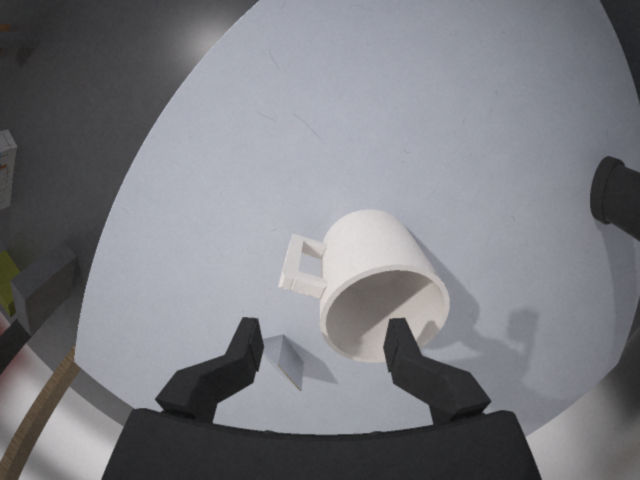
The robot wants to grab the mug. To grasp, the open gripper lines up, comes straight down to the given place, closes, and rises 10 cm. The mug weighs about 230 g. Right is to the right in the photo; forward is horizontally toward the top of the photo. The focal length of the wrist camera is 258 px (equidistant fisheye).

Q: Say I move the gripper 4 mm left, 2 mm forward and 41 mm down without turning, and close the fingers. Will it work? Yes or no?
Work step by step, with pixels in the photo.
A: Open fingertips: (266, 285) and (367, 286)
Their height above the table: 68 mm
Way in: clear.
The fingers overlap it by 20 mm from their tips.
Width at the pads: 37 mm
Once gripped, the pads press on it about 10° from head-on.
Weight: about 230 g
Center of mass: (367, 274), 41 mm horizontally from the middle of where it's gripped
The pads can hold that.
Answer: Yes

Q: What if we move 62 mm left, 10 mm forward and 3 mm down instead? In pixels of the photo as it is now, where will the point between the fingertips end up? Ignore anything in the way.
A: (208, 311)

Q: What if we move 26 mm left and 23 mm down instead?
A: (279, 305)

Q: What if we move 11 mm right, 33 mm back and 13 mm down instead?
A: (340, 354)

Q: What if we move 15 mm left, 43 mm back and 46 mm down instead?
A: (303, 329)

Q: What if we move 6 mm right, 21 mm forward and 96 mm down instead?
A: (331, 225)

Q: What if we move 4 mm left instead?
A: (315, 335)

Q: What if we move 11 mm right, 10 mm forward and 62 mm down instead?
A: (339, 258)

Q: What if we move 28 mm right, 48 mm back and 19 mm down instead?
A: (364, 361)
